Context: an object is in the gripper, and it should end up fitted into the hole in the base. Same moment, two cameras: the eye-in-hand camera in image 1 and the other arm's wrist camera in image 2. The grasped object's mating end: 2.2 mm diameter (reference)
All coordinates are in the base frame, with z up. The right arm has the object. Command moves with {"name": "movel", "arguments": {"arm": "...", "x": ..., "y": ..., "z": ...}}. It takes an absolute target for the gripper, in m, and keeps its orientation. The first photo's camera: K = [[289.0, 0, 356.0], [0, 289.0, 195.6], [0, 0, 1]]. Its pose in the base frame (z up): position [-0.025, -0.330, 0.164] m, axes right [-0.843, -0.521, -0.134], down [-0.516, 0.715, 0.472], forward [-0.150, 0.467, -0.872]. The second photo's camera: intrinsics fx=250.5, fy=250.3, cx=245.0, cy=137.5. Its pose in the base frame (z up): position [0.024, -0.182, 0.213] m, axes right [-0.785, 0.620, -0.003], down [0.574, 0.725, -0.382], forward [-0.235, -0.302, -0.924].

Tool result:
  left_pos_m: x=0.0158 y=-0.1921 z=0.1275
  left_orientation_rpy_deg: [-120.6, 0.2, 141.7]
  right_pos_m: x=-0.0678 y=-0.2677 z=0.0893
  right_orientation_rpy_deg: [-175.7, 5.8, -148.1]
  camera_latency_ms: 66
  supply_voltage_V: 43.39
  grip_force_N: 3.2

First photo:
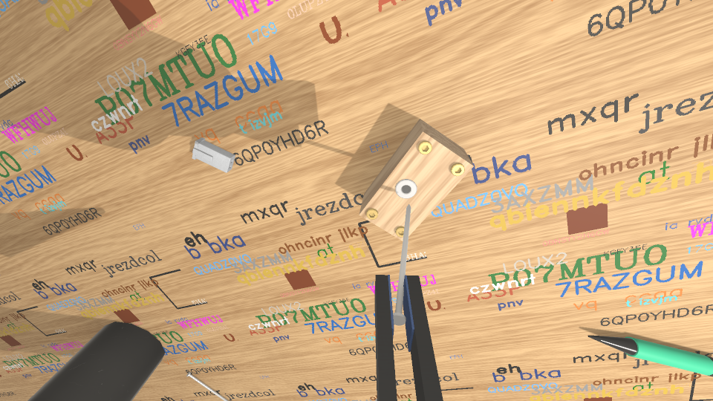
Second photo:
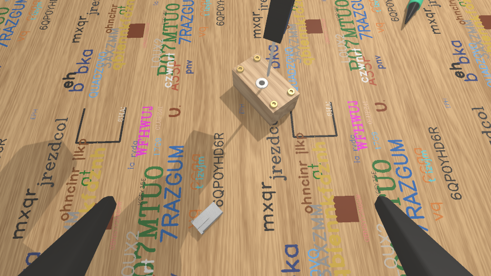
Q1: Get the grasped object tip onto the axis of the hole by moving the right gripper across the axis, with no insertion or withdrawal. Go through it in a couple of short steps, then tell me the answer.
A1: Now at x=-0.0678 y=-0.2677 z=0.0893
Move by x=0.0035 y=-0.0026 z=0.0000
x: -0.0678 + 0.0035 = -0.0643
y: -0.2677 - 0.0026 = -0.2703
z: 0.0893 + 0.0000 = 0.0893
Answer: {"name": "movel", "arguments": {"arm": "right", "x": -0.0643, "y": -0.2703, "z": 0.0893}}
